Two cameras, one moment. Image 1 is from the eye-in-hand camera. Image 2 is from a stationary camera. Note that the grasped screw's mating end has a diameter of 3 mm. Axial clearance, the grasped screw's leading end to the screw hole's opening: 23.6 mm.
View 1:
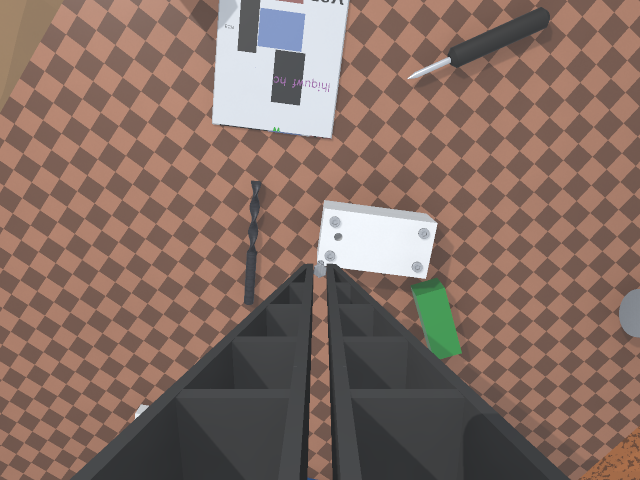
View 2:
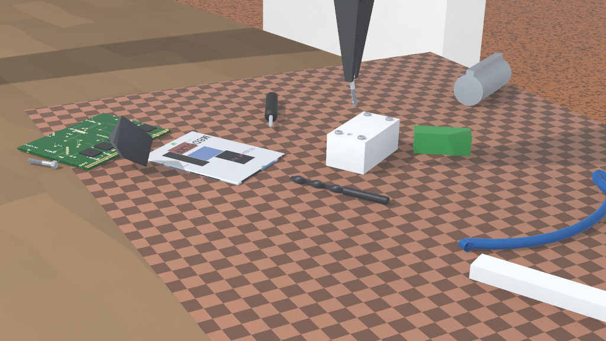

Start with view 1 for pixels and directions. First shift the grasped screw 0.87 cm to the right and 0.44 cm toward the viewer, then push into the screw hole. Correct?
No. Swing the grasped screw's rear end 10.1° away from the viewer, pivoting on its tip. Then make that move, and push it straight in.
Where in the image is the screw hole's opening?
(338, 237)
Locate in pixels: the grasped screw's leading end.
(320, 263)
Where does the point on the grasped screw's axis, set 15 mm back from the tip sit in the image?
(320, 268)
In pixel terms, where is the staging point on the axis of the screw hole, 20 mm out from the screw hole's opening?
(340, 249)
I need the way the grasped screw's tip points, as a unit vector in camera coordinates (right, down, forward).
[0.01, -0.09, 1.00]
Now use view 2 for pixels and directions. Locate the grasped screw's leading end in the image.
(354, 104)
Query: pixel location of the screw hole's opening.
(350, 134)
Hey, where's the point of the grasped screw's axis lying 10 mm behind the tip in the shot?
(353, 89)
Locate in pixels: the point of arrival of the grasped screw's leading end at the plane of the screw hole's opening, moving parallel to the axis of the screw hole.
(353, 139)
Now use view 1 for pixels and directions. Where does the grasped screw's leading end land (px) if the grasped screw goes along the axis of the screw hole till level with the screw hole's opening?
(320, 247)
